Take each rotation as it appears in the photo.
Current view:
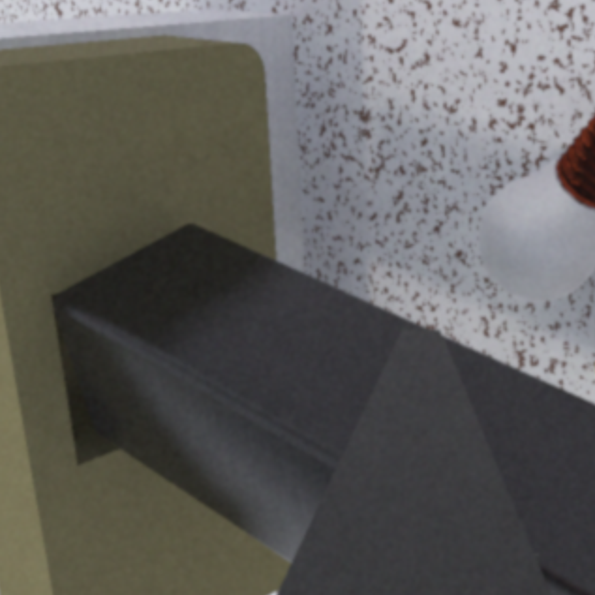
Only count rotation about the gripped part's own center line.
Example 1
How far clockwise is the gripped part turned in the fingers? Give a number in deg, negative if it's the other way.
-13.7
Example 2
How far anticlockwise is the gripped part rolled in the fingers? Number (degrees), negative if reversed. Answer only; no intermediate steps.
13.7
